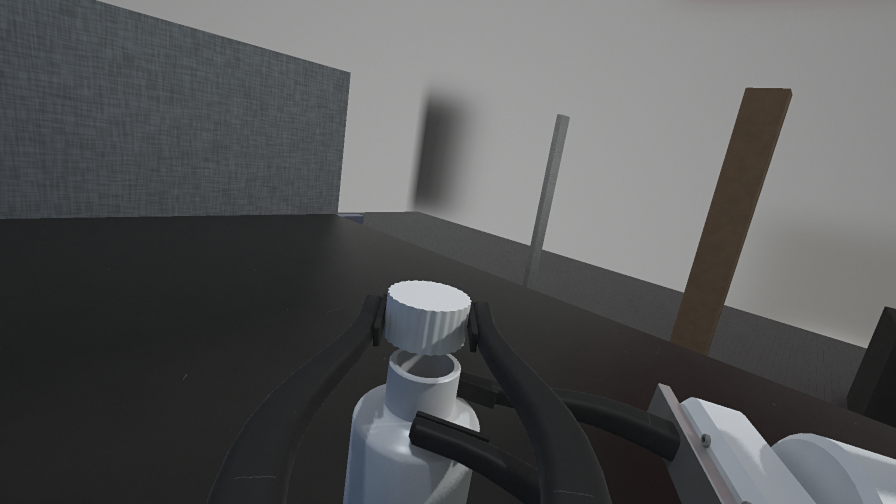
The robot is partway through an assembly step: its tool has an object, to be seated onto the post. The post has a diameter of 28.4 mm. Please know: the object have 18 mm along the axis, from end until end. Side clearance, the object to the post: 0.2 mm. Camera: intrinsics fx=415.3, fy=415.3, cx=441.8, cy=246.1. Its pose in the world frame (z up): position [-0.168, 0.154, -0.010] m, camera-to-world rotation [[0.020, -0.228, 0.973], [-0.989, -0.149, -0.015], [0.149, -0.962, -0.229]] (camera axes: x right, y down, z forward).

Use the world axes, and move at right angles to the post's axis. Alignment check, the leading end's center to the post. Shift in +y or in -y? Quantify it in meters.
-y, 0.0022 m

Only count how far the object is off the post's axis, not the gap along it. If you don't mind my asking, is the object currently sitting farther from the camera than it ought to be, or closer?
farther

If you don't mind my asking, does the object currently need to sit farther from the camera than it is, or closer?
closer

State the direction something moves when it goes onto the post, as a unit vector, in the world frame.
[0.00, 0.00, -1.00]

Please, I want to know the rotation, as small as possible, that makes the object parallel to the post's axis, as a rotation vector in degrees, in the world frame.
[0, 0, 0]

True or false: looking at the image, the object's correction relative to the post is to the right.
True

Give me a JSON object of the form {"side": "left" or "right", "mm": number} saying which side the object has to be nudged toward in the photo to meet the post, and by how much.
{"side": "right", "mm": 2.2}

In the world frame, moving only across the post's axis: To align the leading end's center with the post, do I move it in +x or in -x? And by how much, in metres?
-x, 0.0068 m

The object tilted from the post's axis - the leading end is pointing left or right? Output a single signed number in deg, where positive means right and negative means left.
0
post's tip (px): [425, 361]
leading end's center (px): [423, 335]
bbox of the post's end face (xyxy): [391, 345, 459, 381]
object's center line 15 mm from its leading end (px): [429, 300]
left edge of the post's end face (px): [391, 356]
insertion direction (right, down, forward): [-0.14, 0.96, 0.23]
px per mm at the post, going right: 2.5
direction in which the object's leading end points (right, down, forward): [-0.15, 0.96, 0.23]
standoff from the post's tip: 0.0079 m
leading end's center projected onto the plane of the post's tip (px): [421, 352]
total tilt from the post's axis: 0 deg
